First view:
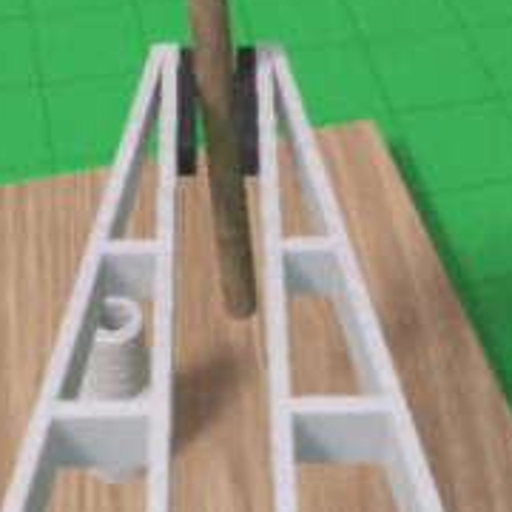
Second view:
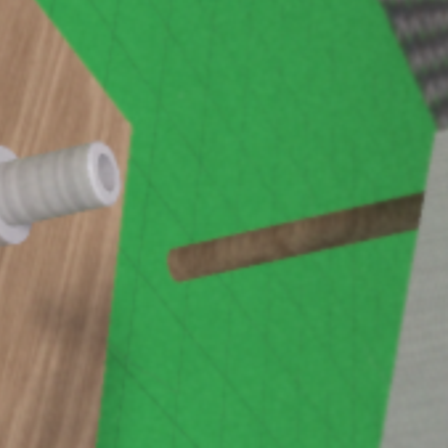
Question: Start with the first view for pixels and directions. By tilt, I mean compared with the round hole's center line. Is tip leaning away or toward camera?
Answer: away
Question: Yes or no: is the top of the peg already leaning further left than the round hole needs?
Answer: yes
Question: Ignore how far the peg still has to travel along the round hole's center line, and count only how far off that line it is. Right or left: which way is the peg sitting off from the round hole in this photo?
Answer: right
